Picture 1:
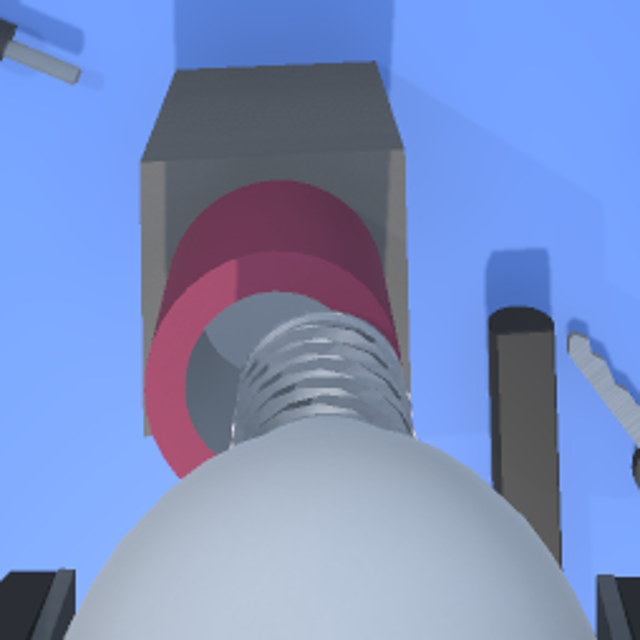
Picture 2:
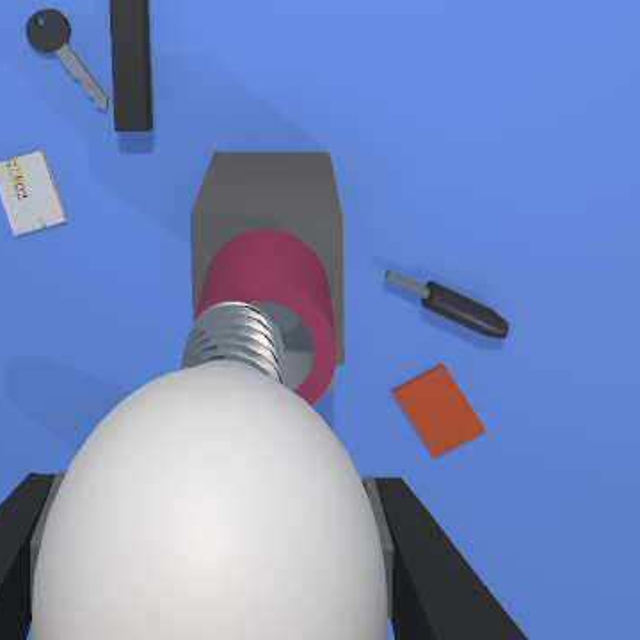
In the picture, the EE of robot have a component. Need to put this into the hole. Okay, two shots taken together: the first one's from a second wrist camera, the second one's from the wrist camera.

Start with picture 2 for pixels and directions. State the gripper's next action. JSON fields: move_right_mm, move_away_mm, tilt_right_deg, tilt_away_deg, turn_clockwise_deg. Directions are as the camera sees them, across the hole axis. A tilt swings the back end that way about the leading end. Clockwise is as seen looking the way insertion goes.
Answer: {"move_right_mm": 7.3, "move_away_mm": 0.5, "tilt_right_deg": -1, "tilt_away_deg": 2, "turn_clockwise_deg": 0}
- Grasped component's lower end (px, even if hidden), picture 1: (322, 391)
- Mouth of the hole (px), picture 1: (274, 382)
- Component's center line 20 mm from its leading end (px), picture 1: (323, 485)
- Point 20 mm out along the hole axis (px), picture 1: (272, 469)
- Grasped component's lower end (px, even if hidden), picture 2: (235, 345)
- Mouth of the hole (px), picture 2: (262, 350)
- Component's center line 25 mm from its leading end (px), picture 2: (227, 415)
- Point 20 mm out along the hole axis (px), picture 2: (258, 407)
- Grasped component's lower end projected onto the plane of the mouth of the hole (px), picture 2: (235, 343)
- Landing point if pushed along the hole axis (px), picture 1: (322, 388)
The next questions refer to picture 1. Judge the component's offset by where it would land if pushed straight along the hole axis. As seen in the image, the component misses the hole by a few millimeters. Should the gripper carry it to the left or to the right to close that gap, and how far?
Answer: To the left, 7.1 mm
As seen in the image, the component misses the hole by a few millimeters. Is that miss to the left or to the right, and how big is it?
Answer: To the right, 7.1 mm
